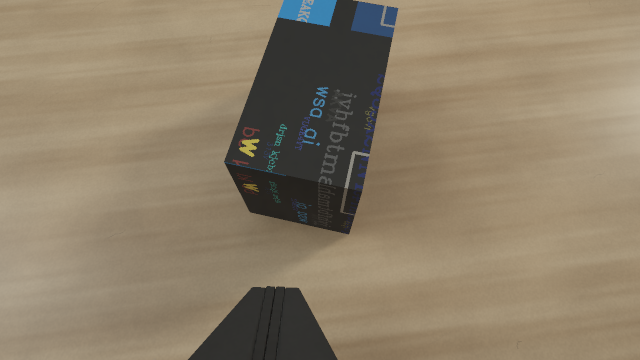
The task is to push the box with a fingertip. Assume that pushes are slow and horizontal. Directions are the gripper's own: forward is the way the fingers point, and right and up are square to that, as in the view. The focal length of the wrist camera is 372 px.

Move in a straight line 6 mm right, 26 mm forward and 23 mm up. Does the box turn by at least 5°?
No
